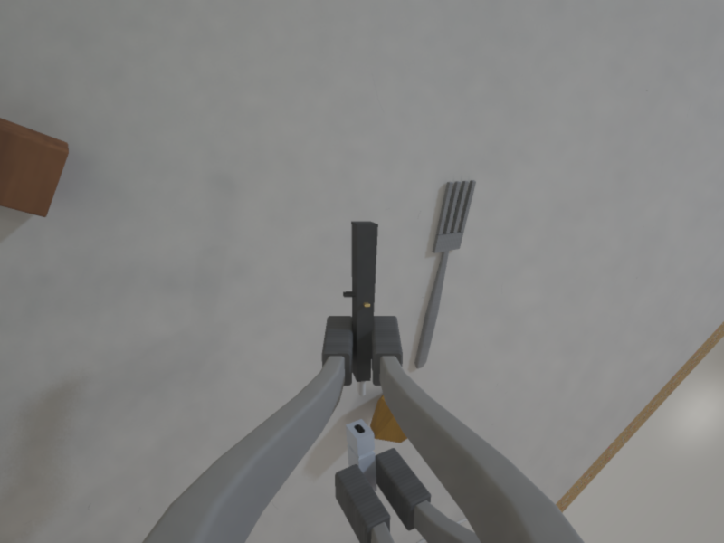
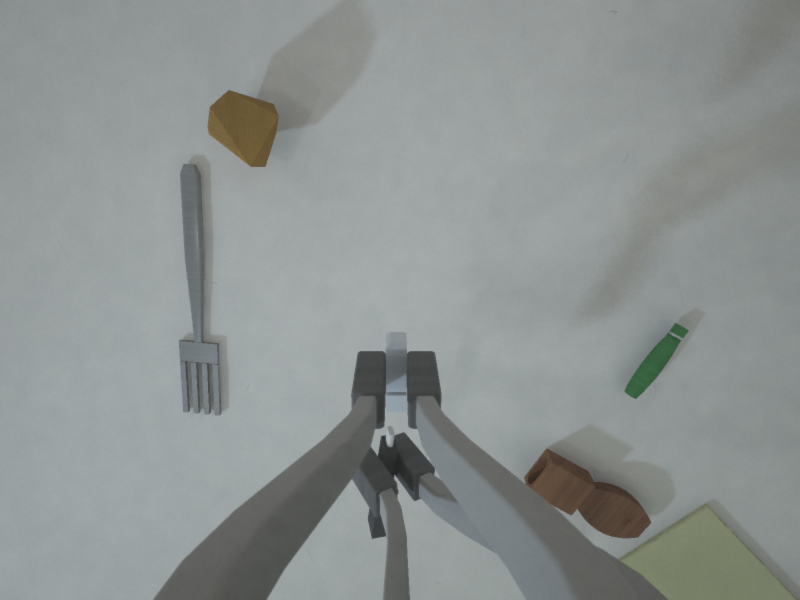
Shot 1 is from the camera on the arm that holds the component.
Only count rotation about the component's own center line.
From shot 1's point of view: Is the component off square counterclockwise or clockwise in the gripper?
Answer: Counterclockwise
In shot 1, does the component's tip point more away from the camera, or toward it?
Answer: Away
